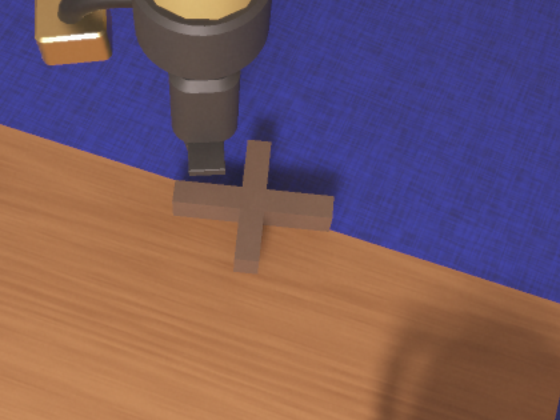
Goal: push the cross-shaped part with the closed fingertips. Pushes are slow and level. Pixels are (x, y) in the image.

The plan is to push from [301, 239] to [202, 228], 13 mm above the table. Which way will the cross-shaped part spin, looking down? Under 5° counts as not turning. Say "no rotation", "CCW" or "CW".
CW
